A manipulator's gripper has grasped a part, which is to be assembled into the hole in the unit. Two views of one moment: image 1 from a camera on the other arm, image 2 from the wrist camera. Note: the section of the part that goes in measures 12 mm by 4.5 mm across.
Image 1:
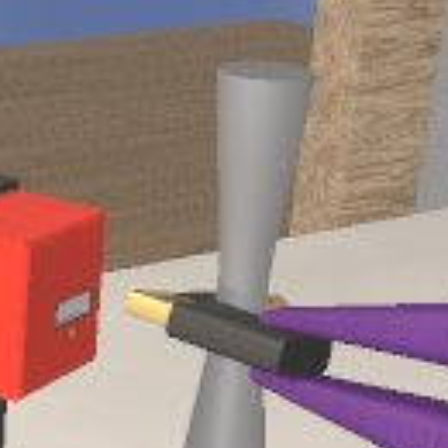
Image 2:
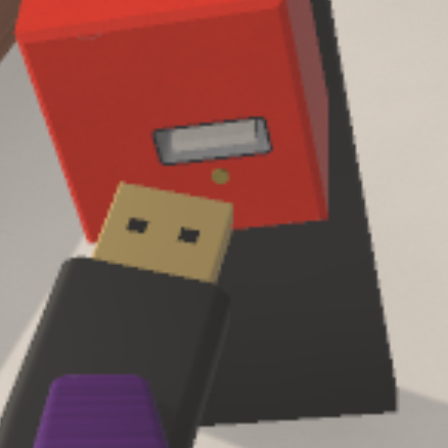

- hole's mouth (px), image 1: (73, 308)
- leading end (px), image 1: (144, 301)
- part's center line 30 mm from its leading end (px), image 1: (272, 345)
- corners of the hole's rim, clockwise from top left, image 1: (57, 305), (90, 289), (88, 311), (56, 327)
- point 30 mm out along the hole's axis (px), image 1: (207, 344)
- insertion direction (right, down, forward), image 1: [-0.78, -0.25, 0.58]
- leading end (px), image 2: (176, 206)
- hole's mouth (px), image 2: (212, 141)
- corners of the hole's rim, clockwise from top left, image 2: (154, 132), (262, 118), (269, 150), (163, 163)
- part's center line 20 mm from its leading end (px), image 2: (125, 353)
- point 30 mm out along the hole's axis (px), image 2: (197, 339)
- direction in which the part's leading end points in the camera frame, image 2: [0.28, -0.72, 0.64]
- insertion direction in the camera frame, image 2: [0.11, -0.71, 0.70]
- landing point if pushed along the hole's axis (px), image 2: (186, 102)
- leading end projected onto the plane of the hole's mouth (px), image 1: (71, 282)

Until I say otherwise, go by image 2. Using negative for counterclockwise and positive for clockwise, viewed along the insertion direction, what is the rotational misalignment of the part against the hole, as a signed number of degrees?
+14°

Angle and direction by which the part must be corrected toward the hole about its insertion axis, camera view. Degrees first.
14° counterclockwise

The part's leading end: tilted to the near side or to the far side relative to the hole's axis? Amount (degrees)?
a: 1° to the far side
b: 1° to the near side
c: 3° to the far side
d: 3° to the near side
d

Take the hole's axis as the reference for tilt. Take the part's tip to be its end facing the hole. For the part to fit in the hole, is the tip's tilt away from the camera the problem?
No

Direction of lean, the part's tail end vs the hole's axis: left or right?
left

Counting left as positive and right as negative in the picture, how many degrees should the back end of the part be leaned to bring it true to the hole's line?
-10°

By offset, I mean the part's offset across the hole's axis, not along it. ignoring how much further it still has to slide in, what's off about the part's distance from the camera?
it's too close

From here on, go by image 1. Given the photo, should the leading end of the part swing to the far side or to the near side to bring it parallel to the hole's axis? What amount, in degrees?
near side, 10°
